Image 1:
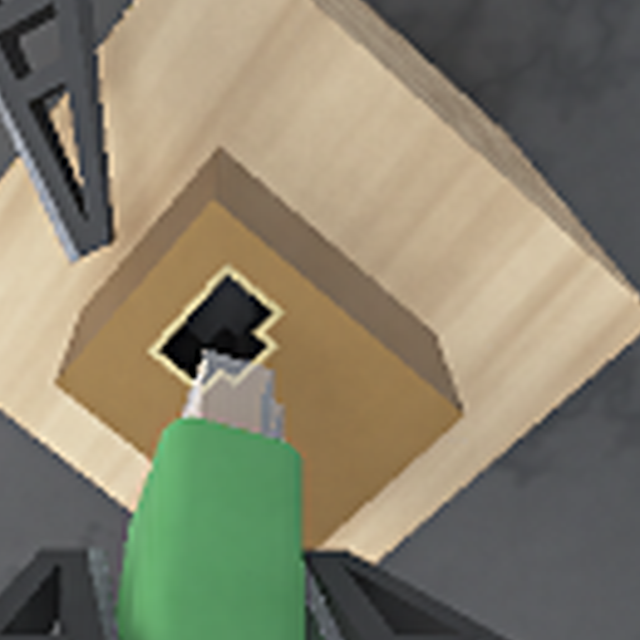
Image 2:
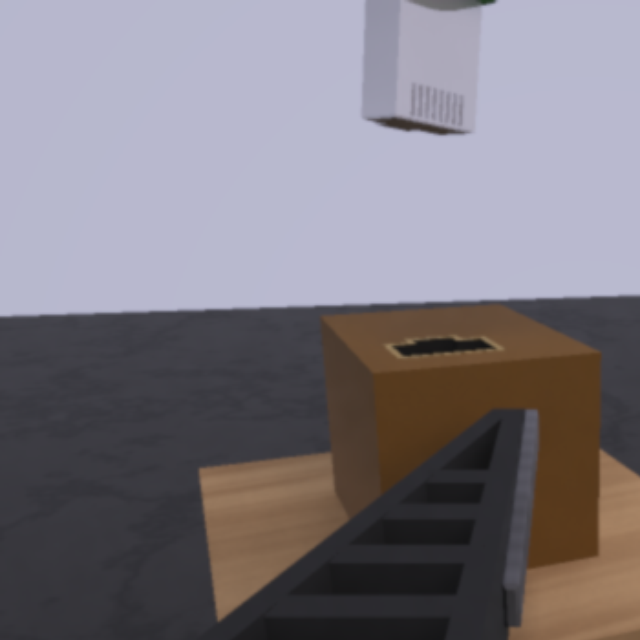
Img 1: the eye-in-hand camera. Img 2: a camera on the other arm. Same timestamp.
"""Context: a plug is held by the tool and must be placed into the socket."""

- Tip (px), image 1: x=220, y=409
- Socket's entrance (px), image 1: x=214, y=331
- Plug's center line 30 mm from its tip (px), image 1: x=204, y=604
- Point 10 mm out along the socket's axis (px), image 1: x=212, y=362
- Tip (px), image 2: x=419, y=126
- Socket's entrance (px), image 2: x=443, y=347
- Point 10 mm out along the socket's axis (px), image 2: x=440, y=268
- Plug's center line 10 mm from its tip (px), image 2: x=423, y=36
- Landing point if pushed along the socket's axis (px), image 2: x=429, y=348
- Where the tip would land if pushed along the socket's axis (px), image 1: x=225, y=319
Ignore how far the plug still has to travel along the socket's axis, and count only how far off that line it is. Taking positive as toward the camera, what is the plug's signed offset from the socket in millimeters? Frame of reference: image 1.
+1.5 mm
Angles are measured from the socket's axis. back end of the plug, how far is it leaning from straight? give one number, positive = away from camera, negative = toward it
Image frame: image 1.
+8°
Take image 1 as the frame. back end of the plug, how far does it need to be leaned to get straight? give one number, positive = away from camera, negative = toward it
-8°
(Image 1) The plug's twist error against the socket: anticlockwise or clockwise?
The twist error is anticlockwise.
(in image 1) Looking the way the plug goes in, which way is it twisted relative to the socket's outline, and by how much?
Counterclockwise, 24°
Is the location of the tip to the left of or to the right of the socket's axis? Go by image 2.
Left
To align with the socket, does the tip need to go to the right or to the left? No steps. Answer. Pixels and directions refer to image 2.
Right
